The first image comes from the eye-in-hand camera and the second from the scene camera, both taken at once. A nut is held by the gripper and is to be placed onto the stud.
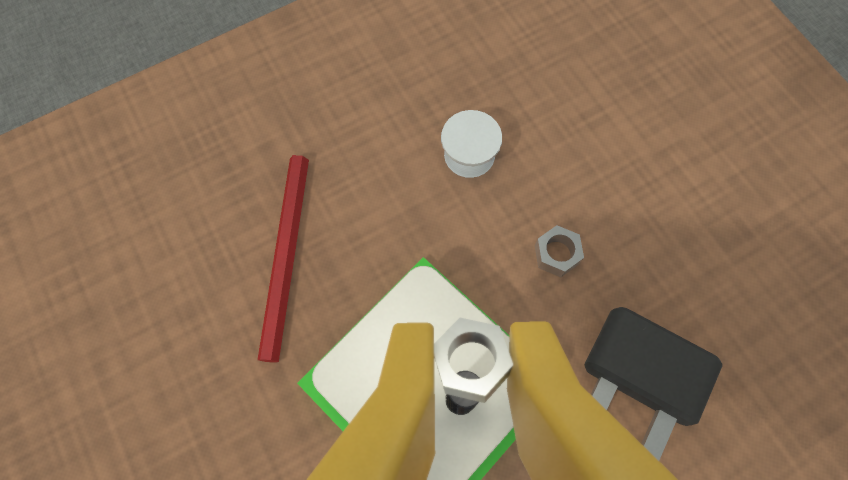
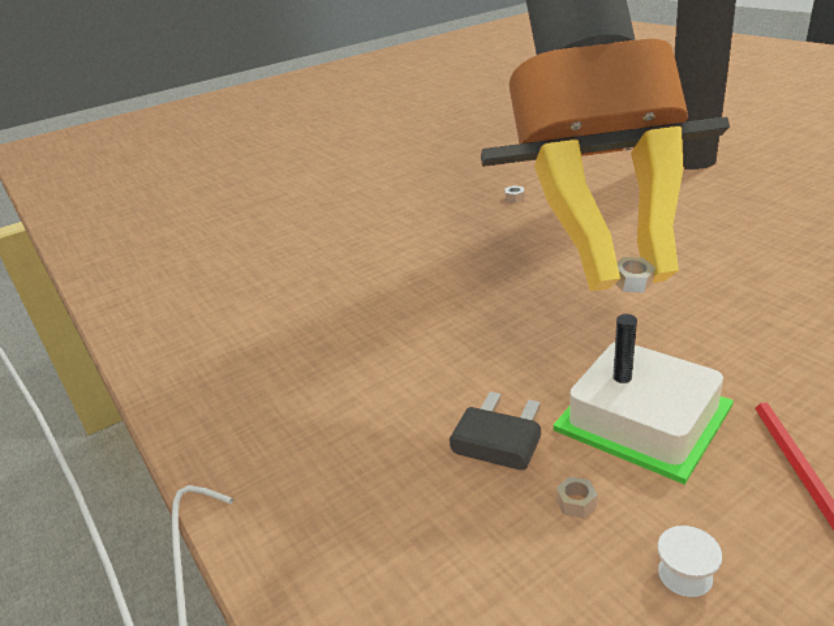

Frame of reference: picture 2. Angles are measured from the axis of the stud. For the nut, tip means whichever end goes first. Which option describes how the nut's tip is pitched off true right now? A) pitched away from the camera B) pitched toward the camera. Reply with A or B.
A
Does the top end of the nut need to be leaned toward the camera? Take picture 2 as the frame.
No
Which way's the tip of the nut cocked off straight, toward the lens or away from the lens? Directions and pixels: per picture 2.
Away
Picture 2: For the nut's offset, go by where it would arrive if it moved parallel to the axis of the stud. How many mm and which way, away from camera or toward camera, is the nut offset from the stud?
3.3 mm toward the camera.
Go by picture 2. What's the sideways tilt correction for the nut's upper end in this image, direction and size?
Left, 5.7°
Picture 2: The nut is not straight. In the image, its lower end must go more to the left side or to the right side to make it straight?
right
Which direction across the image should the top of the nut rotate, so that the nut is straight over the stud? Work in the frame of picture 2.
Left
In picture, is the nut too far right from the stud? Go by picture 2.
Yes
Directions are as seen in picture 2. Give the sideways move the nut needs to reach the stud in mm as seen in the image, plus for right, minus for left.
-0.8 mm
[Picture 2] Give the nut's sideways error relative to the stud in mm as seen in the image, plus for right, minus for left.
+0.8 mm
